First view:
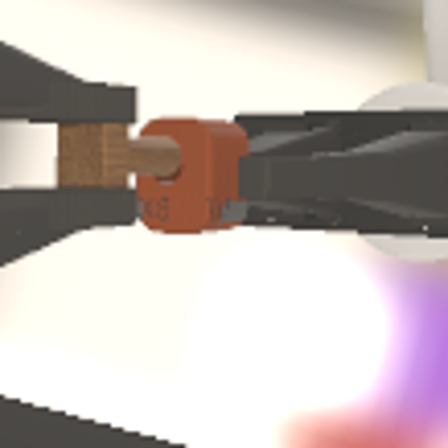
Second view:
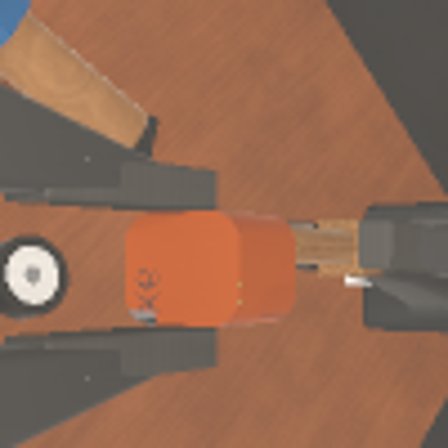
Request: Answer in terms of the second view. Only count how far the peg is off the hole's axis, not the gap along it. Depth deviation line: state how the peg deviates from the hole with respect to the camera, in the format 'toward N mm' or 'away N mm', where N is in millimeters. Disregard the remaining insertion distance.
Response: toward 2.4 mm
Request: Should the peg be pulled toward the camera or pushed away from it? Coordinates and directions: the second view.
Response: pushed
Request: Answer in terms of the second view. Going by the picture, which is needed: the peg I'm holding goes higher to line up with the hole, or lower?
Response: lower
